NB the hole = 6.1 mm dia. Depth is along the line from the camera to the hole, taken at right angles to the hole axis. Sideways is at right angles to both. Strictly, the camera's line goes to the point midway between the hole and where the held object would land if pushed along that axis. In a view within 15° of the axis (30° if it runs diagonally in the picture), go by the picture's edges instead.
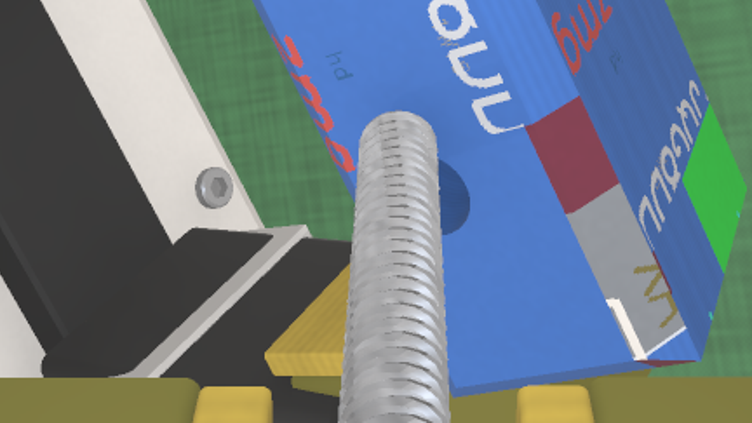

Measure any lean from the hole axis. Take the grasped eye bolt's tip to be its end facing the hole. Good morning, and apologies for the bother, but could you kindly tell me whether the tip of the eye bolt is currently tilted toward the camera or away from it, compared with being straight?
Away
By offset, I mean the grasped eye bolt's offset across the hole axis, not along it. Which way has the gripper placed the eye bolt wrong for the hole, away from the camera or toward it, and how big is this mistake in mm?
Toward the camera, 2.8 mm.
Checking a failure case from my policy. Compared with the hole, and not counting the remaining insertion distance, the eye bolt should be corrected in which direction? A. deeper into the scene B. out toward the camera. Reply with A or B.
A
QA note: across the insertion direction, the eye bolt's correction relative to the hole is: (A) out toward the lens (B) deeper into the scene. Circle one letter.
B
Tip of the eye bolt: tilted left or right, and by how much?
Left by 18°
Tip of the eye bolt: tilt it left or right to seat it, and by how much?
Right by 18°
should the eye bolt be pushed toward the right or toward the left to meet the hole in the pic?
toward the right
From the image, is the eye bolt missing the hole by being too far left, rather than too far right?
Yes
